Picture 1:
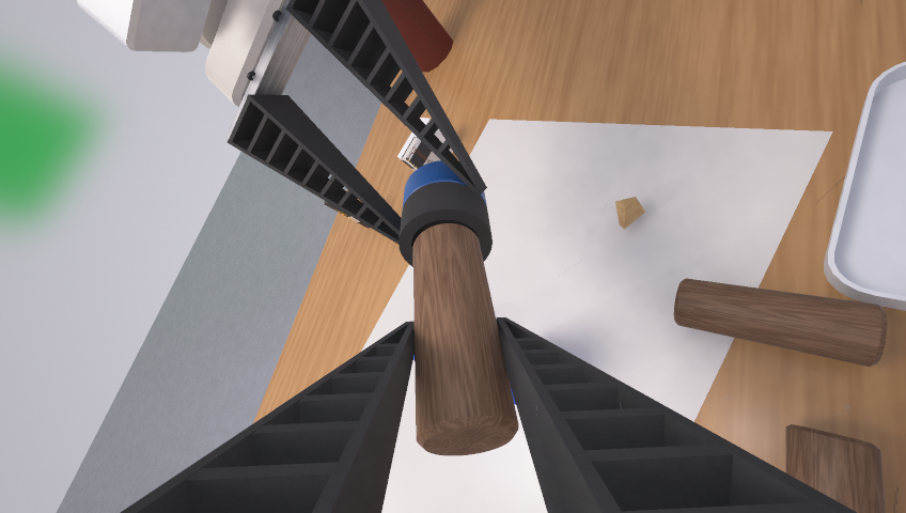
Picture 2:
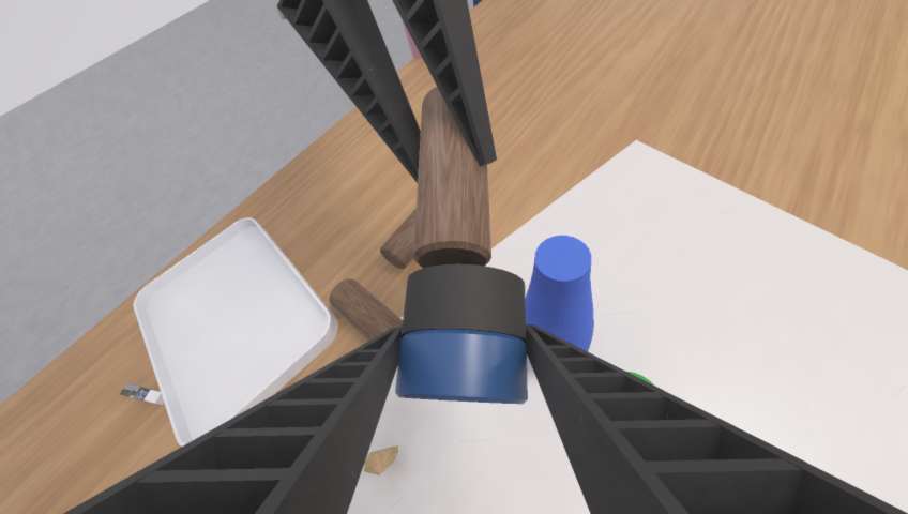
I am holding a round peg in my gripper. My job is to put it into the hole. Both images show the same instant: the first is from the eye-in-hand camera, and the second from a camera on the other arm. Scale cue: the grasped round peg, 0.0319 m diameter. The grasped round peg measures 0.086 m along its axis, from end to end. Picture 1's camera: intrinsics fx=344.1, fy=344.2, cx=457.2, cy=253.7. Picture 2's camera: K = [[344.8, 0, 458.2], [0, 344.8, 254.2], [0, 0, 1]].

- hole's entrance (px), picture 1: (445, 246)
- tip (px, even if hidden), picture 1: (446, 246)
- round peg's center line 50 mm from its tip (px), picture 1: (456, 337)
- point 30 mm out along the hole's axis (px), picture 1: (447, 292)
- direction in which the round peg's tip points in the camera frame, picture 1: [-0.10, -0.71, 0.70]
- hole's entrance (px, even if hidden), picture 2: (465, 284)
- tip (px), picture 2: (452, 262)
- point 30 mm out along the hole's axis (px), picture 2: (468, 220)
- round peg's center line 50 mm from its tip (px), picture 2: (453, 164)
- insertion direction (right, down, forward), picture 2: [-0.05, 0.92, -0.38]
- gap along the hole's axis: 7.7 mm
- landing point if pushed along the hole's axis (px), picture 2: (451, 280)
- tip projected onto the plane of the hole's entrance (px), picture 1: (445, 235)

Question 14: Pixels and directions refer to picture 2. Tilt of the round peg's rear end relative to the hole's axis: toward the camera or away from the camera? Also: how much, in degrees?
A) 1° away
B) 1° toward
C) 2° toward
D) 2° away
D

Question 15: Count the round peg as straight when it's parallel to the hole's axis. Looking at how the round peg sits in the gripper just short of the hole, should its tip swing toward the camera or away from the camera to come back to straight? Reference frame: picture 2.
Its tip should swing 2° away from the camera.

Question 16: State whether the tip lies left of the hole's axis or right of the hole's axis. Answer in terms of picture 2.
left

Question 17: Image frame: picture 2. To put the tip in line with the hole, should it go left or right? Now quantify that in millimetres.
right, 5.9 mm

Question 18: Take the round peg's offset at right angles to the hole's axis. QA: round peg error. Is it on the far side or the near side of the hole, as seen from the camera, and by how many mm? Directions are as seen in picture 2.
Near side, 4.5 mm

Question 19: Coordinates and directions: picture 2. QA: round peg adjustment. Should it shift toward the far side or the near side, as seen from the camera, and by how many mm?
Far side, 4.5 mm

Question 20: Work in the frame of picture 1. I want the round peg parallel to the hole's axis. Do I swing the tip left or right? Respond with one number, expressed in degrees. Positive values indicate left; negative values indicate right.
-3
